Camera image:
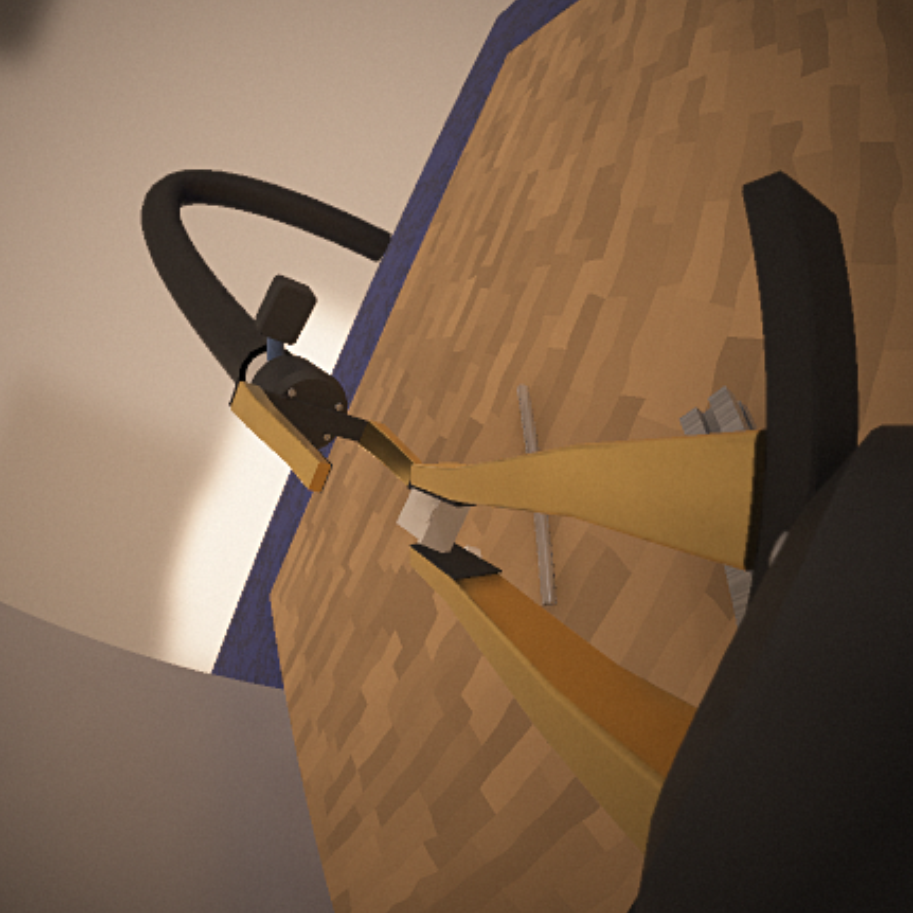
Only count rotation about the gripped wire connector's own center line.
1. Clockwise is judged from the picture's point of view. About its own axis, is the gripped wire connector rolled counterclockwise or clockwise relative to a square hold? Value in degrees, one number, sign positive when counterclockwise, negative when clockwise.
-26
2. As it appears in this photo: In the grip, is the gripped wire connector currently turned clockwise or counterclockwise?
clockwise
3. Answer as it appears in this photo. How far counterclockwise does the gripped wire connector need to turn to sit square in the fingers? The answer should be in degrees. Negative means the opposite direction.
26
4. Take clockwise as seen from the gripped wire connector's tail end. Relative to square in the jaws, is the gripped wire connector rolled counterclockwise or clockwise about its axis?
clockwise
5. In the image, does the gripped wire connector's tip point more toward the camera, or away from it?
away
